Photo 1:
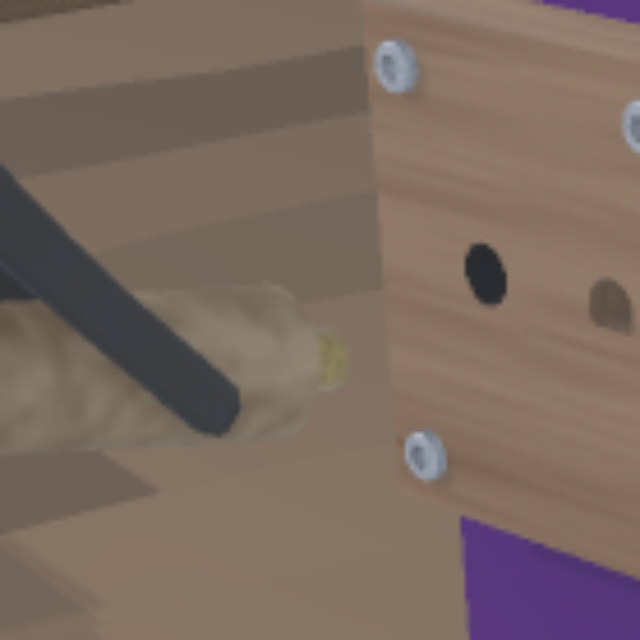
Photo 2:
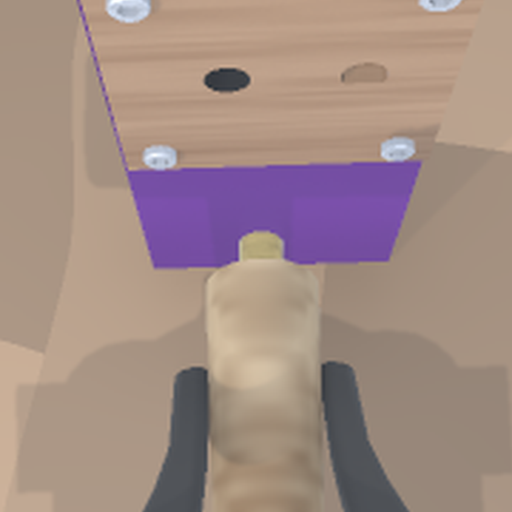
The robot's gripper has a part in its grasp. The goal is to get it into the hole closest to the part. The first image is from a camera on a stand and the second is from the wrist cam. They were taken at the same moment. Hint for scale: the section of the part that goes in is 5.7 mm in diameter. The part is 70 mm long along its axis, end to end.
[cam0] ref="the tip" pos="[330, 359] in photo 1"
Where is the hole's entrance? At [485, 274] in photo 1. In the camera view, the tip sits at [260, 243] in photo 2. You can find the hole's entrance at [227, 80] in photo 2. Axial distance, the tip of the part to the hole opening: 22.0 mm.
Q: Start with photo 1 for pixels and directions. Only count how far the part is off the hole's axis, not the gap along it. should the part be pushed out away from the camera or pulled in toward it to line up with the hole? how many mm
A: pushed out away from the camera, 2.7 mm
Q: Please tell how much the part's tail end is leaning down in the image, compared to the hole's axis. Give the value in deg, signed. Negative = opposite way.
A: -11
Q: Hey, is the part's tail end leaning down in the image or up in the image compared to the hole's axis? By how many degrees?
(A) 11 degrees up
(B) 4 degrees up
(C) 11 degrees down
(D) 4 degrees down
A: A
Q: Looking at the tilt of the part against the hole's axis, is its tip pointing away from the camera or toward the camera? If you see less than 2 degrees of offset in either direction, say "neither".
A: away
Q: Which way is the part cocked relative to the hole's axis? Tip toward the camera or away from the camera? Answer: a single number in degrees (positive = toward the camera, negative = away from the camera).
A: -4
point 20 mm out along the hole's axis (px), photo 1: [321, 323]
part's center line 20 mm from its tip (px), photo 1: [151, 370]
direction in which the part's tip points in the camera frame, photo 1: [0.74, -0.13, 0.67]
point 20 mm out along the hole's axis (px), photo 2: [231, 222]
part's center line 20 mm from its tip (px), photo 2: [264, 383]
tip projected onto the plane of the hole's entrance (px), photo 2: [255, 87]
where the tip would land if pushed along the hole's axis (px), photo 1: [512, 303]
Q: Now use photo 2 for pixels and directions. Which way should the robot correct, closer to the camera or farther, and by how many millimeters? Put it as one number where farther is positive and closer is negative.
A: -2.1 mm
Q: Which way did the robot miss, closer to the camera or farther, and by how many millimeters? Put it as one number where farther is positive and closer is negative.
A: +2.1 mm
